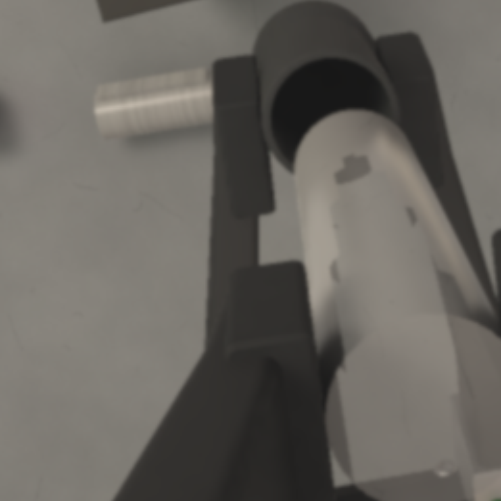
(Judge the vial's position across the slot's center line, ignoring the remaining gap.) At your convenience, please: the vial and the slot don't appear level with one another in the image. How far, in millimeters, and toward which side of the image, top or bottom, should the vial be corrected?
Toward the top, 7.5 mm
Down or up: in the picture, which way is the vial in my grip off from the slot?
down
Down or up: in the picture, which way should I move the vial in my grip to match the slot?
up
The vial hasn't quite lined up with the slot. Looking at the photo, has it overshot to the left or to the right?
It has overshot to the right.
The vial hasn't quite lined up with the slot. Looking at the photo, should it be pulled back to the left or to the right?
It should be pulled back to the left.
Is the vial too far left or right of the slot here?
right
